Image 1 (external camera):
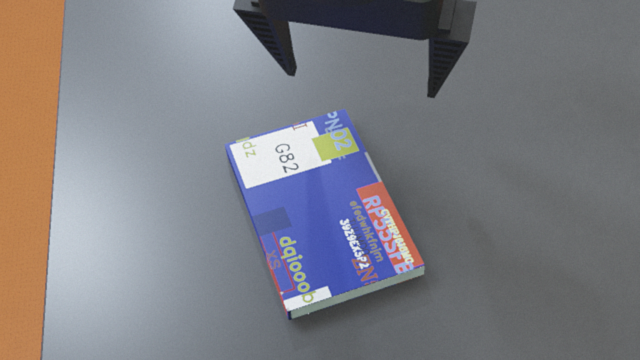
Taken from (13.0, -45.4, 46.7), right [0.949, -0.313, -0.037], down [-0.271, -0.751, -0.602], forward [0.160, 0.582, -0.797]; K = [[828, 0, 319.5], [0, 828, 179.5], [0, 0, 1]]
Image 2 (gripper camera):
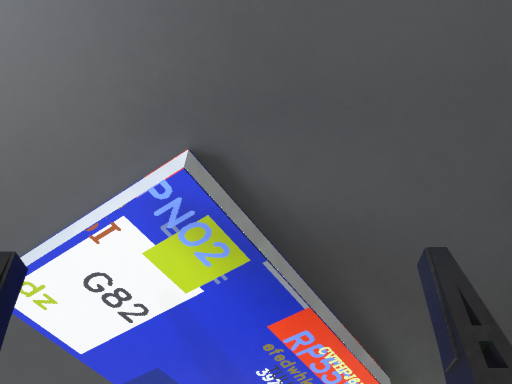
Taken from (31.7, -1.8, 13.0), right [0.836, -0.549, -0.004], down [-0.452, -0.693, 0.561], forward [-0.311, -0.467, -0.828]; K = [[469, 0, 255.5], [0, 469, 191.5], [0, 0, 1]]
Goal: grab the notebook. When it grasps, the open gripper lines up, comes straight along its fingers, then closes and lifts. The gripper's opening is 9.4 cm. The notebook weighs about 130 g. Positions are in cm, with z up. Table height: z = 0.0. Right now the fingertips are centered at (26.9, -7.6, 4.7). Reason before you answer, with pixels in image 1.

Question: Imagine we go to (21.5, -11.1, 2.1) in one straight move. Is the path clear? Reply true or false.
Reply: Path of the gripper's tip: (361, 82) to (305, 163)
Height above the table: 4.7 cm to 2.1 cm
Nothing is in the way.
Answer: true
